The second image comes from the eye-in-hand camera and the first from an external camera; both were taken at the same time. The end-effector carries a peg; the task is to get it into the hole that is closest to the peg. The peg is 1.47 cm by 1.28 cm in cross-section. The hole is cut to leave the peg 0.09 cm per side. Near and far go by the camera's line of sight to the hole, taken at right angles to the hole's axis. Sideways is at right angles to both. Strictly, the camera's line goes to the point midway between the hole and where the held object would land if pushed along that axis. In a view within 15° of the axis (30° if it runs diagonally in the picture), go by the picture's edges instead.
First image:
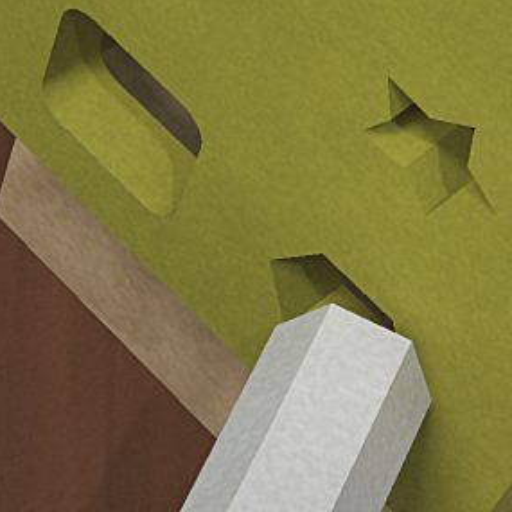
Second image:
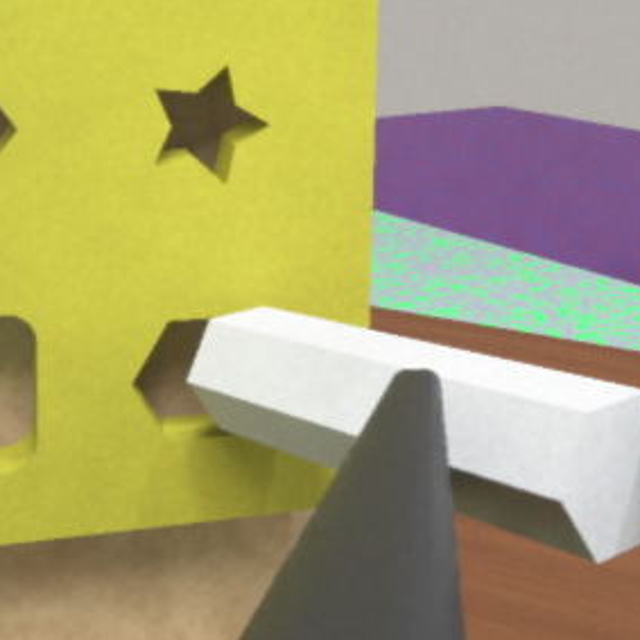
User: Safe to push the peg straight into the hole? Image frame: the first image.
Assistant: Not yet. Swing the peg's back end 19 degrees toward the top of the picture and 11 degrees to the far side, pivoting on its tip. Roll it 4 degrees clockwise, as seen from its back end. Shift the peg 3 mm toward the top of the picture and 3 mm to the far side. Then slide it straight in.
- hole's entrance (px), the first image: (336, 325)
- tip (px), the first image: (353, 362)
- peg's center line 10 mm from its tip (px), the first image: (313, 444)
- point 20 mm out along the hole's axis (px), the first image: (180, 448)
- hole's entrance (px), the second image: (203, 378)
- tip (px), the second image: (241, 366)
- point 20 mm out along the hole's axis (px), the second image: (238, 440)
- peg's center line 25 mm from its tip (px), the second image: (373, 404)
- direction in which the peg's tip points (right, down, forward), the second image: [-0.64, 0.00, 0.77]
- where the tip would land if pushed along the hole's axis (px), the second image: (236, 359)
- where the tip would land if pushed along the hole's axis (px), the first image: (374, 345)
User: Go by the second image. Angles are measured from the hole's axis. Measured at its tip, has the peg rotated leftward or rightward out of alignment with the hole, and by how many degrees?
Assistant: Leftward, 21°
